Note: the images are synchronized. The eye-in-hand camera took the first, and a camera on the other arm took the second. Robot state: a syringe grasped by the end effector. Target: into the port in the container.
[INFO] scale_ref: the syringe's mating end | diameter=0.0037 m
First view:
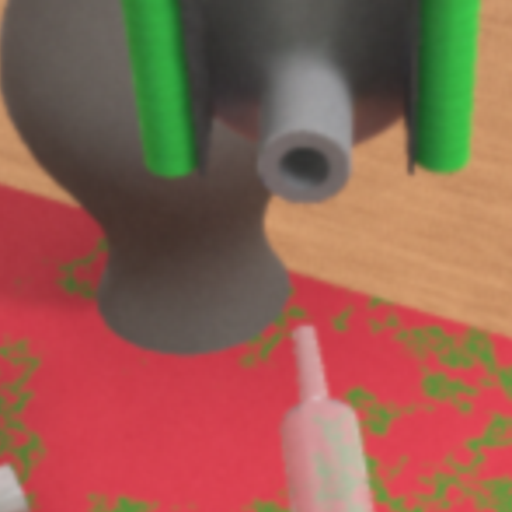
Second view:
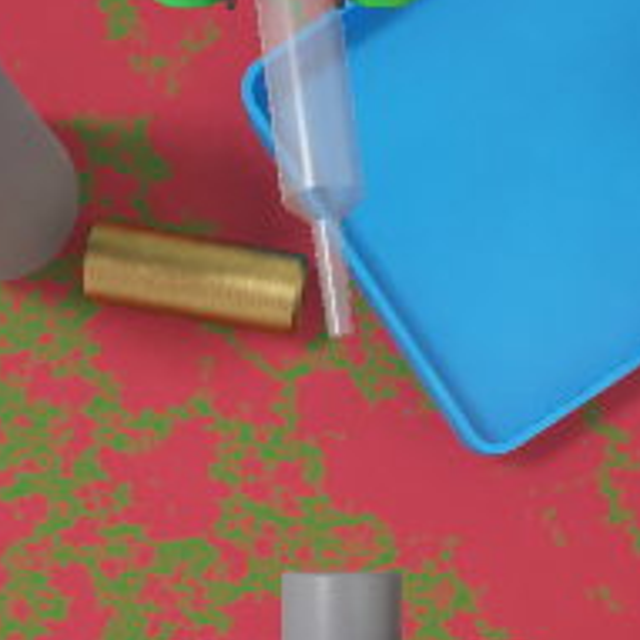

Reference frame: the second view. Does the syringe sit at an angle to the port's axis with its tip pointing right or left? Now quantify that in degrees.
right, 7 deg
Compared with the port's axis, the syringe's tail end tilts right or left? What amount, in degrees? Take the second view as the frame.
left, 7 deg
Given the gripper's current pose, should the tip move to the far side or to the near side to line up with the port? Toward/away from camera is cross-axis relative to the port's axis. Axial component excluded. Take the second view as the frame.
near side
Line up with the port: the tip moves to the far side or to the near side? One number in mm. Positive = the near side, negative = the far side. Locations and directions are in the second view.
5.9
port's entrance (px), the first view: (304, 168)
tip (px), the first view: (303, 333)
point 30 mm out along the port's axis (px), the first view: (301, 310)
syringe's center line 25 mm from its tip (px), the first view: (326, 474)
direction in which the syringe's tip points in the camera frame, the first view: [-0.14, -0.78, 0.60]
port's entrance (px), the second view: (341, 571)
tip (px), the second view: (341, 336)
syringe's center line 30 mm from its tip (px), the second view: (309, 88)
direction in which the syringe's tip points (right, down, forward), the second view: [0.13, 0.99, 0.01]
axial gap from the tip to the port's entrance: 28.3 mm
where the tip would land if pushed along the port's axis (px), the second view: (341, 571)
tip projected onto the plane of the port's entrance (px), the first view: (306, 200)
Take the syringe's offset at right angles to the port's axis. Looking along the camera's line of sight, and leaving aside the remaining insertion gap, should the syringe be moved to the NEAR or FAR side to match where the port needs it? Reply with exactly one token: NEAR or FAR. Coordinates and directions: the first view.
NEAR
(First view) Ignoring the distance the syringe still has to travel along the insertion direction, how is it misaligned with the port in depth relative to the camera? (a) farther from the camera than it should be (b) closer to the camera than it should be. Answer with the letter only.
a
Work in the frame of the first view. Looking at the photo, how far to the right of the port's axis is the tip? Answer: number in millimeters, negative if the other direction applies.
0.4
